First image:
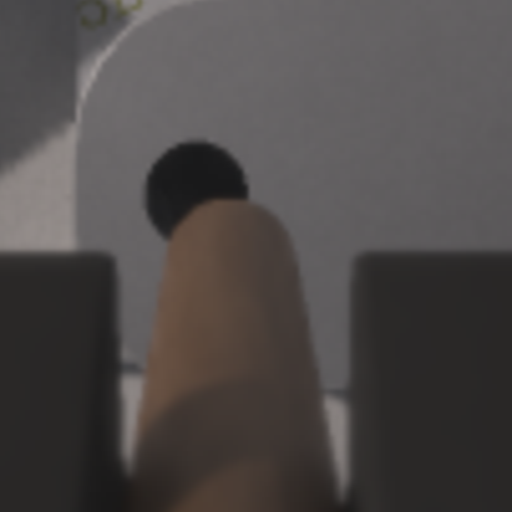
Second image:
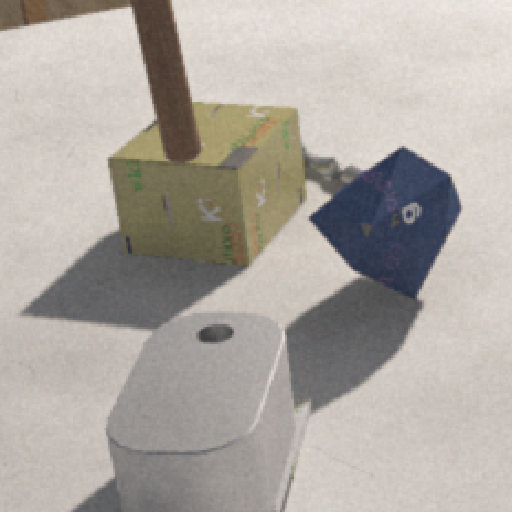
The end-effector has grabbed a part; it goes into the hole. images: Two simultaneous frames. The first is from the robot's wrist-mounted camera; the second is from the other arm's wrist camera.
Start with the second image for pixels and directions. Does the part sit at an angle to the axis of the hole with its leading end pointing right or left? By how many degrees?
right, 3 degrees
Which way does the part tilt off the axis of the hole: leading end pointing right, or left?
right
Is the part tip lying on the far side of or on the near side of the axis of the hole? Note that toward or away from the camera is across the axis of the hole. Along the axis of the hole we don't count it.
near side
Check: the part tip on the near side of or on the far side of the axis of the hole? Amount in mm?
near side, 3.2 mm
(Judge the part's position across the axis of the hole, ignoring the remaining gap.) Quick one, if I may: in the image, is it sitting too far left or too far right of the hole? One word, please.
left
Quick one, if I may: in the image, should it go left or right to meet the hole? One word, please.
right
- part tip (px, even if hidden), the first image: (230, 263)
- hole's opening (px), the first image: (196, 194)
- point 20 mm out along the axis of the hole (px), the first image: (188, 221)
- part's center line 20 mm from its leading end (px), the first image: (231, 339)
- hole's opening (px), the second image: (215, 333)
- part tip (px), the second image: (184, 157)
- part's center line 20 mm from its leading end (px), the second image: (164, 65)
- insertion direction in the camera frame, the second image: [0.06, 0.86, 0.51]
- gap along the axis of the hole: 44.6 mm
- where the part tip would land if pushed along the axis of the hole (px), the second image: (212, 341)
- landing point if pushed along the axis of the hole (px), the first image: (236, 193)
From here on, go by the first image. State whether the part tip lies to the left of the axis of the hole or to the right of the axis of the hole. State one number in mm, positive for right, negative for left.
3.3
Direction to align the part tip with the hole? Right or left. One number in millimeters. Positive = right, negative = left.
-3.3
